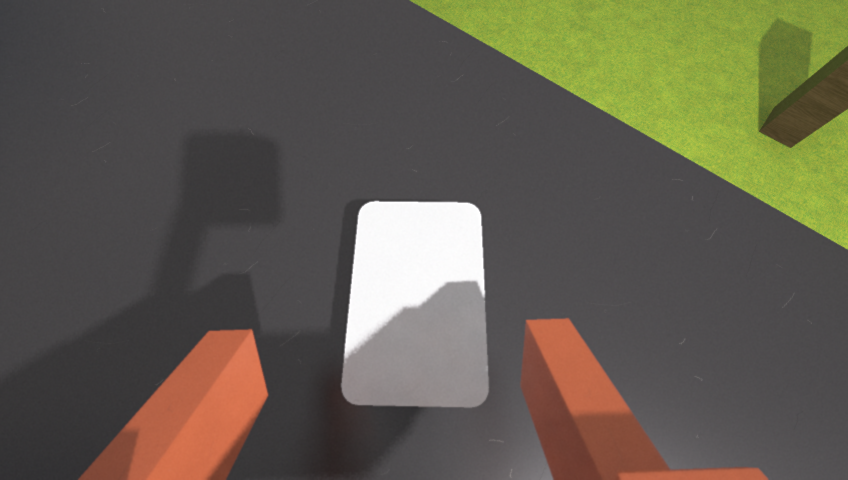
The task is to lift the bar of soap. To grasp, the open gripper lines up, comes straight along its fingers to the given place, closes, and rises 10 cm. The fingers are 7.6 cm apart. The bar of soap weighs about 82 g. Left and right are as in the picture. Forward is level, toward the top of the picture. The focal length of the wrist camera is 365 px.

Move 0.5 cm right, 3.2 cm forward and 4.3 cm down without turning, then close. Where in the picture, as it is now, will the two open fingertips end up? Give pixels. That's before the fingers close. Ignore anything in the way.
(327, 293) and (503, 287)

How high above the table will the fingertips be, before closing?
1.1 cm

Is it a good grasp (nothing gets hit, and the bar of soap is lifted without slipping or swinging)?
Yes.
